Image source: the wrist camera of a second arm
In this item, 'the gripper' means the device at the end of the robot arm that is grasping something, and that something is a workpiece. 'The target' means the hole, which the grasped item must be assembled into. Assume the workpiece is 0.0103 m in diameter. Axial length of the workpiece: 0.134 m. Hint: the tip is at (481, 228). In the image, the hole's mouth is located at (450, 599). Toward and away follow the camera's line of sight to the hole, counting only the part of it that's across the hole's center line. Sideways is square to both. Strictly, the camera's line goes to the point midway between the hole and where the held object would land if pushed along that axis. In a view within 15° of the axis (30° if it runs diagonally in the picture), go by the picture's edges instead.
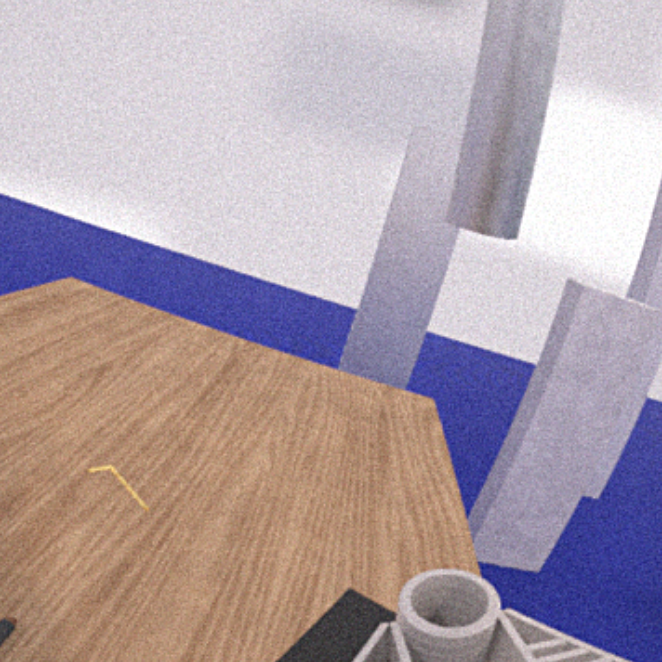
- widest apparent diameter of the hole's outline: 79 px
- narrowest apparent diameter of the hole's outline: 53 px
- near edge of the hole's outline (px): (444, 627)
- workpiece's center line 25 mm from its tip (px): (520, 45)
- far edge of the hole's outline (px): (454, 574)
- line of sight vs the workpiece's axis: 82 degrees
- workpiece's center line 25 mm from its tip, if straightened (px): (481, 42)
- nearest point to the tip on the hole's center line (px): (497, 228)
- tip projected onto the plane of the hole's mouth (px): (437, 602)

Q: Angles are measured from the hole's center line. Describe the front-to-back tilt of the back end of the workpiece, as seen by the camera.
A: Leaning toward the camera

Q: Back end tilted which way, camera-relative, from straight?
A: Toward the camera.

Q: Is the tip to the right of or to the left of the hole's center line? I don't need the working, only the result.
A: left

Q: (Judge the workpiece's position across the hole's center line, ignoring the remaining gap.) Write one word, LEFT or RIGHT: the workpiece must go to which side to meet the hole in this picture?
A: RIGHT

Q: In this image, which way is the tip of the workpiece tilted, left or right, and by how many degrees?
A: Left, 12 degrees

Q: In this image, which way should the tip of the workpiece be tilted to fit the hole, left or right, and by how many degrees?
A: Right, 12 degrees

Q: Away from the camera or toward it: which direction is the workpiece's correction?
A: Away from the camera.

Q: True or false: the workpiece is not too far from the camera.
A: True
